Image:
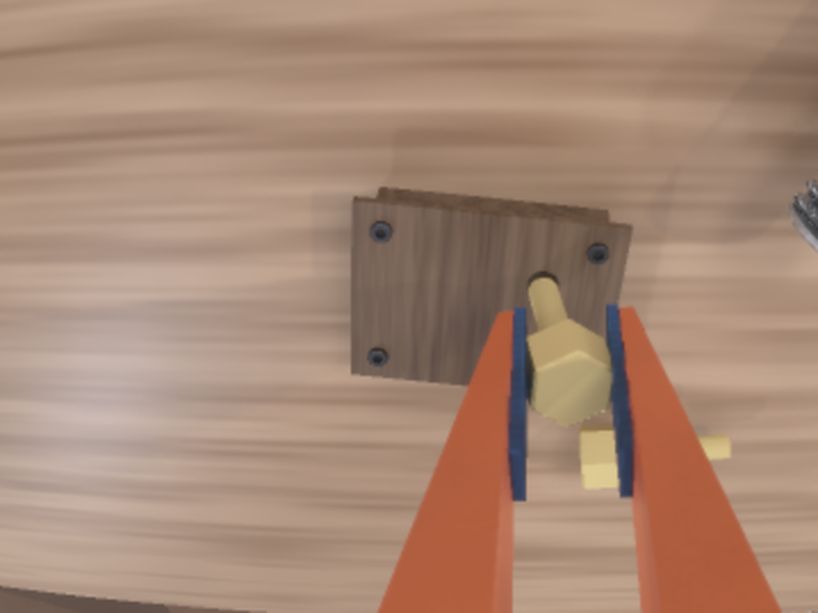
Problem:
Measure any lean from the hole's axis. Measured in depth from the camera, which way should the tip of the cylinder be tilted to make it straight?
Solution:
Toward the camera
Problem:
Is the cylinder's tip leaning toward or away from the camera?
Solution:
It's leaning away from the camera.
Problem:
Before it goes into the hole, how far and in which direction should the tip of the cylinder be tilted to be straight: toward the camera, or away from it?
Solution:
5° toward the camera
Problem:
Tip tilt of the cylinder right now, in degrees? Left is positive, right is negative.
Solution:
+8°
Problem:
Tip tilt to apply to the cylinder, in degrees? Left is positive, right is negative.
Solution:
-8°
